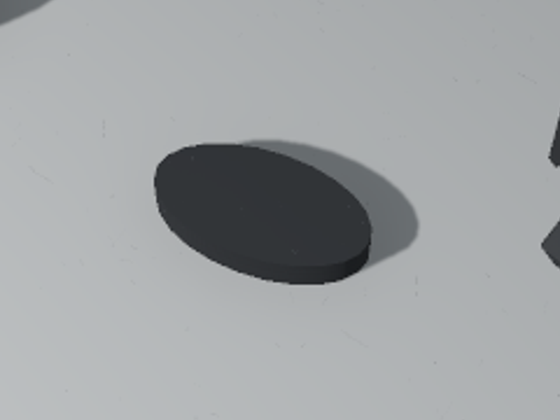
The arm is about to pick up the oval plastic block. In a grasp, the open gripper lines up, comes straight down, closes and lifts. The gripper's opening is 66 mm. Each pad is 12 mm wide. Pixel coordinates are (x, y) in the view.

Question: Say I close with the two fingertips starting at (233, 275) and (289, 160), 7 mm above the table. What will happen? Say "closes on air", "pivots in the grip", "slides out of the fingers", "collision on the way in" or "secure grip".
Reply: secure grip
